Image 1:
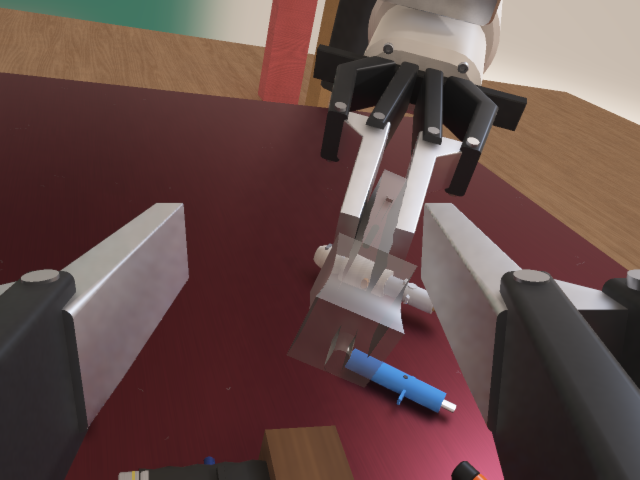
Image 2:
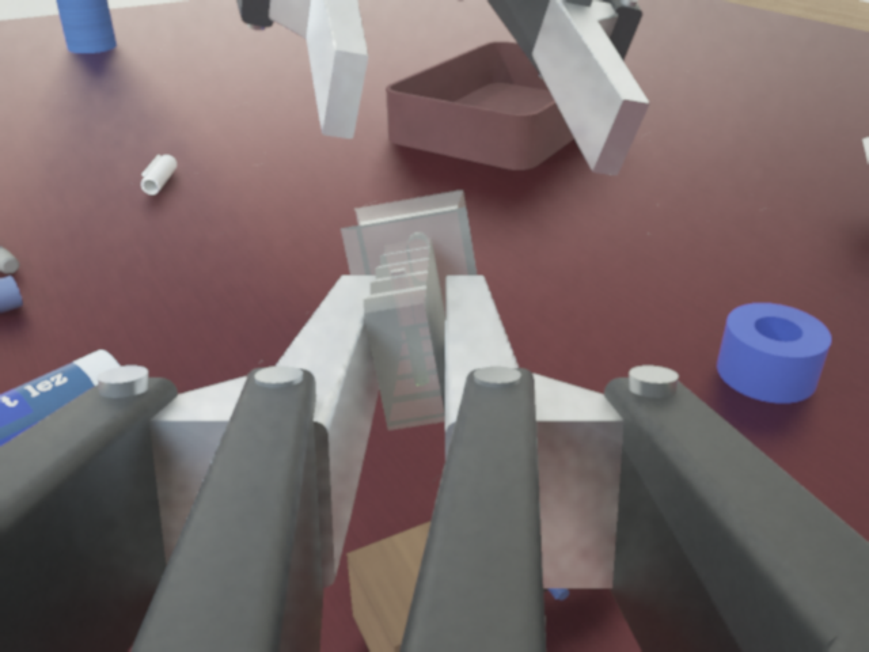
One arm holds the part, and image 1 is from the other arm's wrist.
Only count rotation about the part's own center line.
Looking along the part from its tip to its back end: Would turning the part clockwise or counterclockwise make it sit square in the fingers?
counterclockwise
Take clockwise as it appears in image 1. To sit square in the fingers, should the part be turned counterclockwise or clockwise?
counterclockwise
